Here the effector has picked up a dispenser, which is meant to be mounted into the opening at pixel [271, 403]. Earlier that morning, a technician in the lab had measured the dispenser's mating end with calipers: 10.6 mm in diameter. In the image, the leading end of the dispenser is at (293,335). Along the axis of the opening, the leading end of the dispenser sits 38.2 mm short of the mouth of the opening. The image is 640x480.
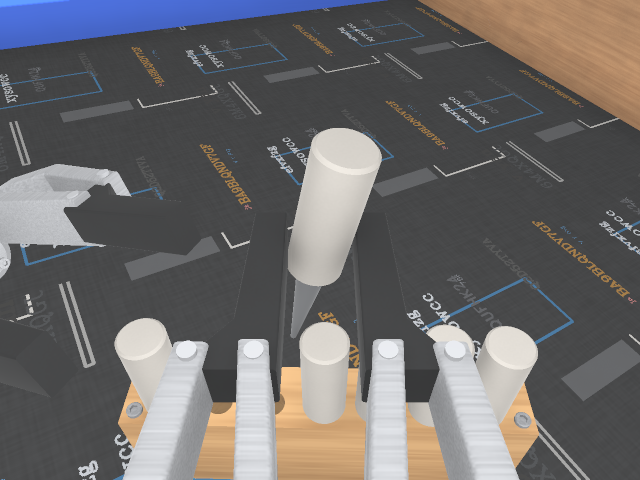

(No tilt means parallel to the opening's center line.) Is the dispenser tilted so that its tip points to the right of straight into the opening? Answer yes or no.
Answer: no

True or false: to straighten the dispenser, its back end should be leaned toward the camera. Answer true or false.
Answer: false

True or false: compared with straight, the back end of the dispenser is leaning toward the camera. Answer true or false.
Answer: true

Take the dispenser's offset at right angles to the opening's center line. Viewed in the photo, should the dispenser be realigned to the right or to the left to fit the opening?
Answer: Left

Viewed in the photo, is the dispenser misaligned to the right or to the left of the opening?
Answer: Right

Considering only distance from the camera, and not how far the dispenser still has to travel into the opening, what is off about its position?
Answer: It is too far from the camera

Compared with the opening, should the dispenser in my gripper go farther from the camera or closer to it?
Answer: It should go closer to the camera.

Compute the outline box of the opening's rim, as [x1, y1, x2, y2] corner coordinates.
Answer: [258, 391, 284, 415]

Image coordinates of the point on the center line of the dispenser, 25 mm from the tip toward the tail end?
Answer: (304,298)

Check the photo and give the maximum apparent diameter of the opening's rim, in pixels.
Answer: 27 px

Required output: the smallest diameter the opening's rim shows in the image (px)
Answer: 24 px

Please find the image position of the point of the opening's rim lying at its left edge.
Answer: (258,404)

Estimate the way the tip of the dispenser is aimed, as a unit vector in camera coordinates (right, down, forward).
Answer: [-0.19, 0.66, 0.73]

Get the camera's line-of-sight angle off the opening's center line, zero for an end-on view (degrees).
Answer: 28°

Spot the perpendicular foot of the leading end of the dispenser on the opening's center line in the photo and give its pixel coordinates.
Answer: (264,353)

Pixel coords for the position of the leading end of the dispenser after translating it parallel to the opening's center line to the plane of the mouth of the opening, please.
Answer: (296,386)

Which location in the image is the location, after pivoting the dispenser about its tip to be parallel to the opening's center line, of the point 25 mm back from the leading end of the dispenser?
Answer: (290,294)
